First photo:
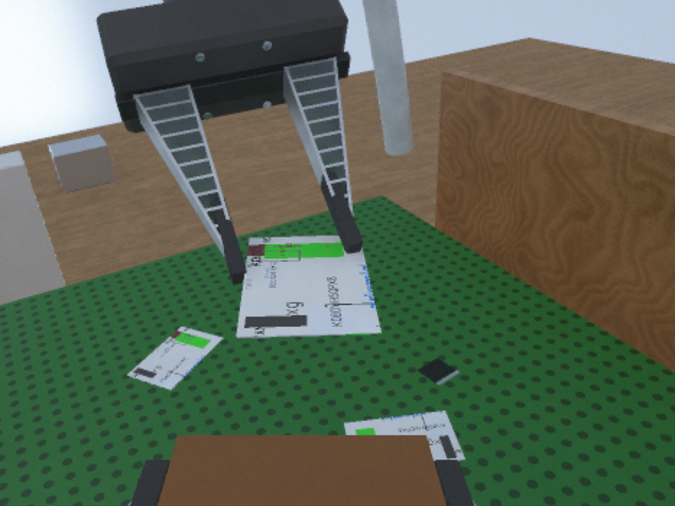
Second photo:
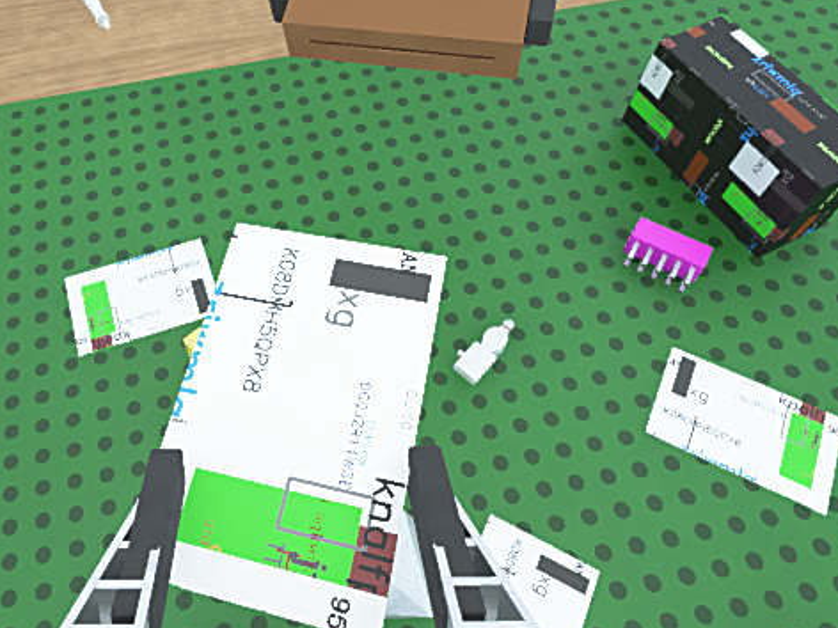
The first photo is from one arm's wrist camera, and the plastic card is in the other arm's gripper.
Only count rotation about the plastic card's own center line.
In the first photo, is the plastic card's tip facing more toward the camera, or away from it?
Toward
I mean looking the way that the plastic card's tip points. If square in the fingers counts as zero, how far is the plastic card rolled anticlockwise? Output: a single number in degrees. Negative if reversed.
6
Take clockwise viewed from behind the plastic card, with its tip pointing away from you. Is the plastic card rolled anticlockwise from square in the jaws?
Yes
